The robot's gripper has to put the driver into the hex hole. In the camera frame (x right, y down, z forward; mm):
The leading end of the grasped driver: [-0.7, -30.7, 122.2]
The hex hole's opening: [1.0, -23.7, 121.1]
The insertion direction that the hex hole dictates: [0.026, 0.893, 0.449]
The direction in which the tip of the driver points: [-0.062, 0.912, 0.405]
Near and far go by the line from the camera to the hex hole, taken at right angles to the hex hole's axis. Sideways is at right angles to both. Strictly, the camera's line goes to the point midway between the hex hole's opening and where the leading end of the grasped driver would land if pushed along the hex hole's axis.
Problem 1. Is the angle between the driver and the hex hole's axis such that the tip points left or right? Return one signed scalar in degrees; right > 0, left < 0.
-5
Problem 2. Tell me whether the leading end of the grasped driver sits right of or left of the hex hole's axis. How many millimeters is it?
left, 2 mm
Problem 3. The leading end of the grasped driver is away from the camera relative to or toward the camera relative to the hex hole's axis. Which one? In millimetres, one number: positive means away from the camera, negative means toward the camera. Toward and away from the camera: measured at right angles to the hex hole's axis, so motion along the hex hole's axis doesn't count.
4
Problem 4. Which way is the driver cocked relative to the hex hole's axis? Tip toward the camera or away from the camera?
toward
